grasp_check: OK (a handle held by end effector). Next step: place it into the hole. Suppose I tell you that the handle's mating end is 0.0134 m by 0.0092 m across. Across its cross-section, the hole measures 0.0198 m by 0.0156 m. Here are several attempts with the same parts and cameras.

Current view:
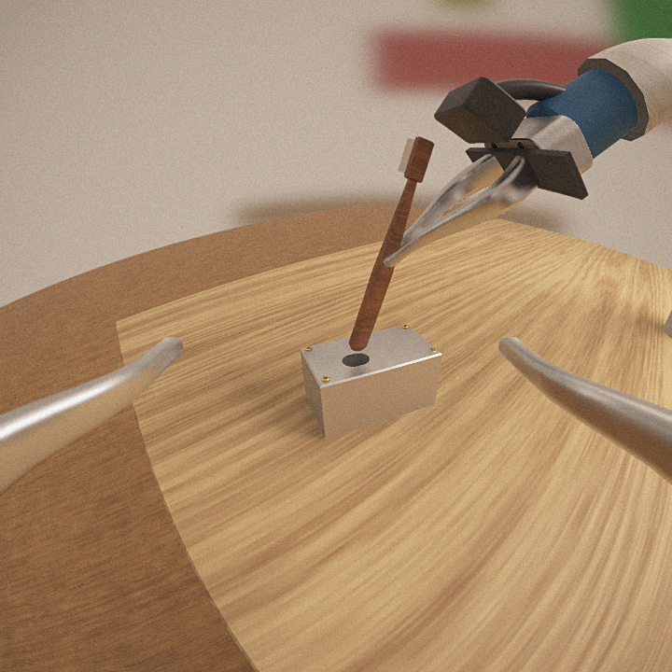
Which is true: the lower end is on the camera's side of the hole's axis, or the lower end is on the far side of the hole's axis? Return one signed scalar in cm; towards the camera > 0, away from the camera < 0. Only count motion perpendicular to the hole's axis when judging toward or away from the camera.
0.15
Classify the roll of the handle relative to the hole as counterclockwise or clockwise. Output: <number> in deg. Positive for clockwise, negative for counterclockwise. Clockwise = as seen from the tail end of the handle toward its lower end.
-3
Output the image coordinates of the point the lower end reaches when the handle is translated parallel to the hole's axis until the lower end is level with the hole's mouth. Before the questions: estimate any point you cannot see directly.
(356, 360)

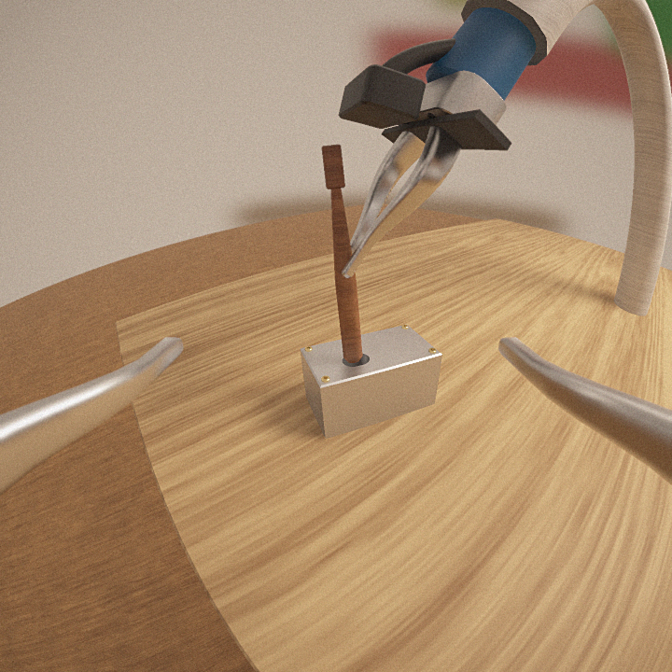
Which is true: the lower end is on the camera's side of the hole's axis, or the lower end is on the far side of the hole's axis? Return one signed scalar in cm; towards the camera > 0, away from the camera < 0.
0.19
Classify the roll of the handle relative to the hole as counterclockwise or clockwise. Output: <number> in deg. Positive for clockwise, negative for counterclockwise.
18
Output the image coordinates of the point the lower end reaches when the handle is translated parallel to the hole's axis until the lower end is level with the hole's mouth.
(353, 361)

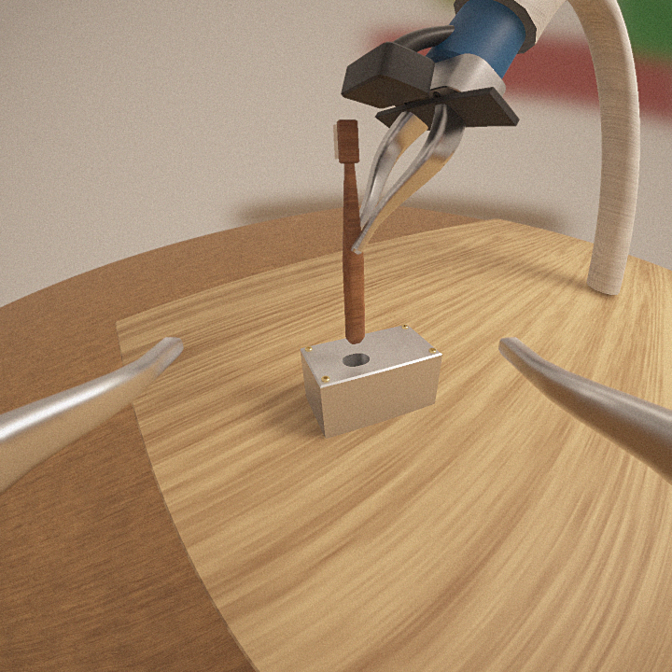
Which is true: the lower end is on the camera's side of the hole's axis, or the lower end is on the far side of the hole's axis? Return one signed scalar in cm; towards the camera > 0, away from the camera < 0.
0.00
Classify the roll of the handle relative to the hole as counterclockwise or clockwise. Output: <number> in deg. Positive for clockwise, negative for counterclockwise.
0
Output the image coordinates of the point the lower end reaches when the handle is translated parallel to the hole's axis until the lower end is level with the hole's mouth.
(355, 359)

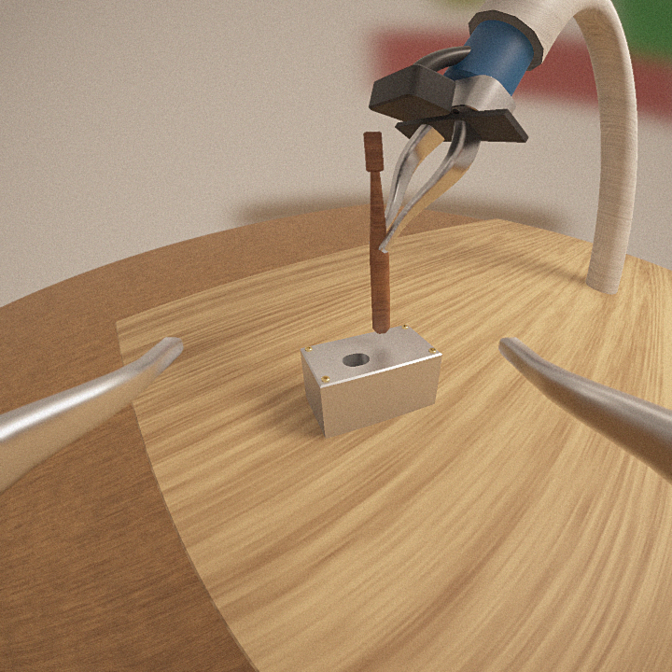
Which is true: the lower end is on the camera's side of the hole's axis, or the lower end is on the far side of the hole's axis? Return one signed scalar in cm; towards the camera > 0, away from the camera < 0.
-2.38
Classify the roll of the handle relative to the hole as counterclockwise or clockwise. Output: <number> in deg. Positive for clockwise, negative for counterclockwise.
19
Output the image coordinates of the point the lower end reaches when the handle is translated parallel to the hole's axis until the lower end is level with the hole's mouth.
(381, 342)

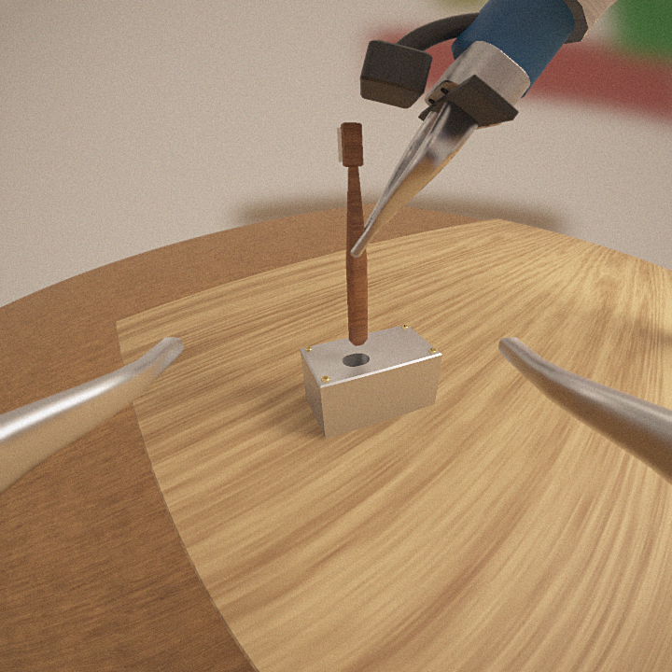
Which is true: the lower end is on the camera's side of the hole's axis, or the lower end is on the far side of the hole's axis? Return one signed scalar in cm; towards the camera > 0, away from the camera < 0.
-0.10
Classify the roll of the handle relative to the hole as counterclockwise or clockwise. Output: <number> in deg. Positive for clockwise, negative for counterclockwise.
0
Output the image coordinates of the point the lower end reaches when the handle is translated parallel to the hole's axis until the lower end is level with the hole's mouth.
(358, 358)

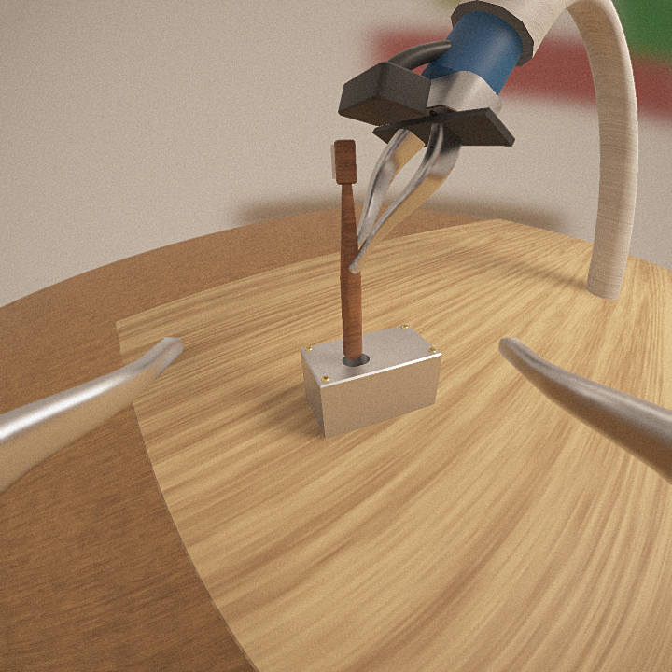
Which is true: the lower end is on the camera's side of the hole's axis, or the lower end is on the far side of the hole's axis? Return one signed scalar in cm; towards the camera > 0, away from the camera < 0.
0.08
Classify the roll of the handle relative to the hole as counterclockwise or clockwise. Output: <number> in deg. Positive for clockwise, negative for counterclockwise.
0
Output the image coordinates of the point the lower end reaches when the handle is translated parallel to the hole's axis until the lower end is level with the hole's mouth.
(353, 360)

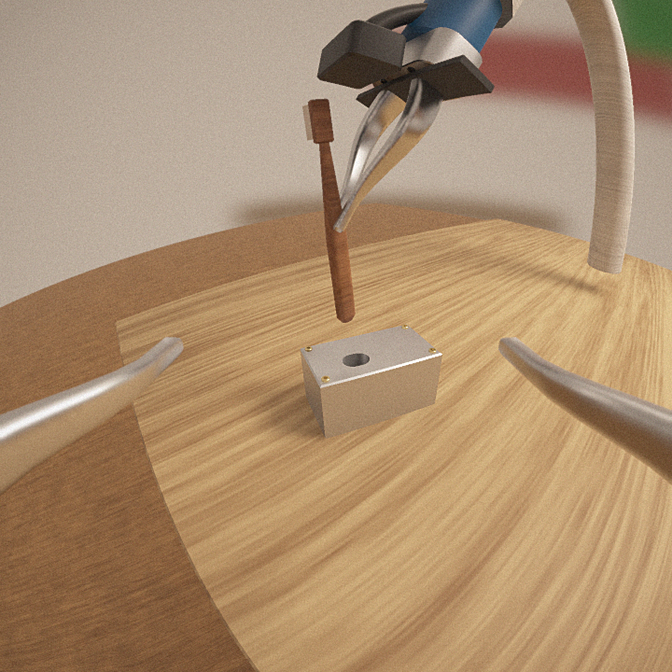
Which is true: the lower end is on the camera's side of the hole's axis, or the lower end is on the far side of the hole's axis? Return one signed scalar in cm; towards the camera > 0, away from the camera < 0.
-0.69
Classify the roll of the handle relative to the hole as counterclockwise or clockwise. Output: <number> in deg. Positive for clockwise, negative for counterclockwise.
-11
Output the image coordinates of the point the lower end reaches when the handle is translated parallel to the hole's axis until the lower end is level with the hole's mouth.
(348, 354)

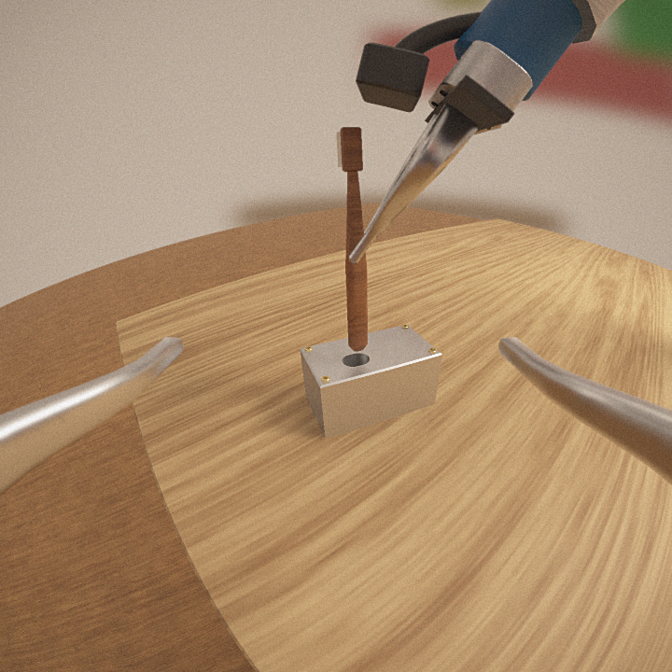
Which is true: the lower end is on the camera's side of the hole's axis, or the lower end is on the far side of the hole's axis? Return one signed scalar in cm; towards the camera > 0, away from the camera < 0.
0.18
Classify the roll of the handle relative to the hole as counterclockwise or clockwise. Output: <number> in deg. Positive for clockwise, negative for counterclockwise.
0
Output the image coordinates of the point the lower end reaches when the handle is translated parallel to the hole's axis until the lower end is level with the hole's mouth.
(358, 361)
